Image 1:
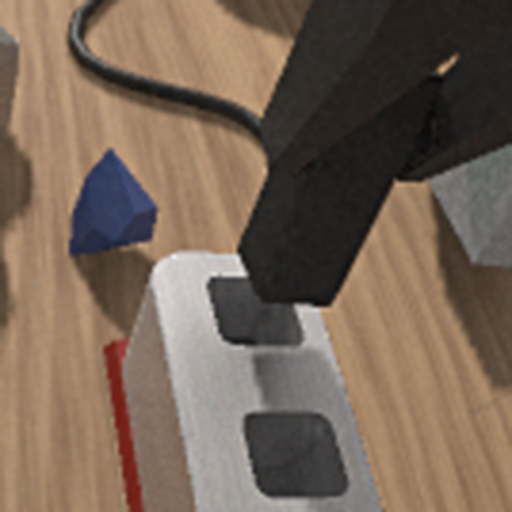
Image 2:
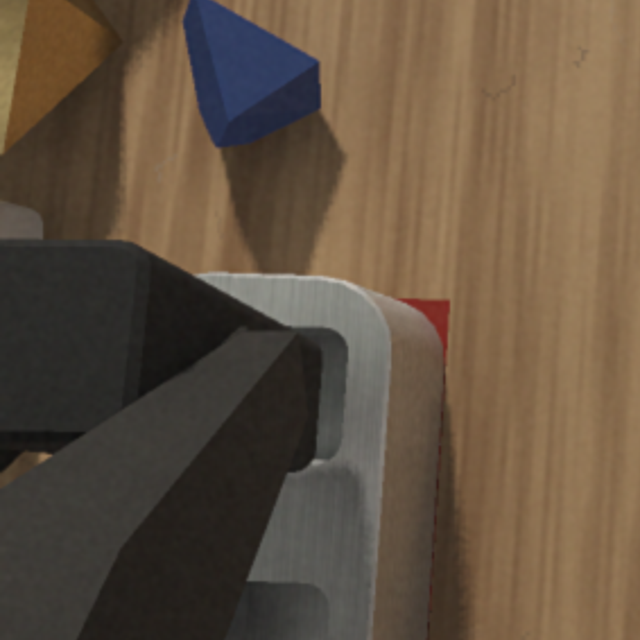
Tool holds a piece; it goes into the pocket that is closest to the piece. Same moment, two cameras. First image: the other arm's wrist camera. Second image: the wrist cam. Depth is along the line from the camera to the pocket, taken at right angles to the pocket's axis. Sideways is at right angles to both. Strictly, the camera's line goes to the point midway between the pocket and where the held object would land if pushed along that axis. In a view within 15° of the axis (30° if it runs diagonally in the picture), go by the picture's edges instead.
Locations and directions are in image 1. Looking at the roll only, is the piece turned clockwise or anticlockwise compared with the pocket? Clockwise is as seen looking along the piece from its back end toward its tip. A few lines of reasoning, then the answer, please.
Across its tip, its midline runs from [248, 275] to [317, 280]
Matched to the pocket, that would run from [247, 274] to [318, 281]
So it's rolled about 2° anticlockwise
Answer: anticlockwise
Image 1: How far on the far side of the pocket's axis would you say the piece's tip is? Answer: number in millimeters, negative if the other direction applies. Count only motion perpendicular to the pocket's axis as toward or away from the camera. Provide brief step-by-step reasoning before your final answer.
Image 1: tip at [283, 277], pocket at [255, 310]
Image 2: tip at [252, 404], pocket at [276, 394]
Let g be the gap along the axis, d the offset away from image 1's camera, and s the offset to the right in image 1
s ≈ 2.4 mm
In image 1 it looks 8.6 mm out along the axis: 0.72 g + 0.69 d - 0.01 s = 8.6
In image 2 it looks 1.6 mm across the axis (down is positive): -0.86 d + 0.5 s = 1.6
Solving: g = 12.4 mm, d = -0.5 mm
Answer: -0.5
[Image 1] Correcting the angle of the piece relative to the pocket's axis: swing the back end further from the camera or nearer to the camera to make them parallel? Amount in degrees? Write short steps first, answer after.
If it were straight, the piece would be seen about 49° from end-on
It's seen about 55° from end-on
Its back end leans 55 - 49 = 6° further from the camera, so its tip points nearer to the camera
Answer: 6° nearer
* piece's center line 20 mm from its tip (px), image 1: [318, 201]
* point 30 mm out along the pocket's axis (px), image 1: [302, 209]
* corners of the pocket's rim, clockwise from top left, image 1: [203, 275], [286, 279], [308, 347], [221, 345]
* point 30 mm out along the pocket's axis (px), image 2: [178, 387]
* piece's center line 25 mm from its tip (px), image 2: [175, 380]
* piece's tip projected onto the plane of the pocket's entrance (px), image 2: [288, 406]
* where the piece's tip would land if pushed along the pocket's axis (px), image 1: [264, 317]
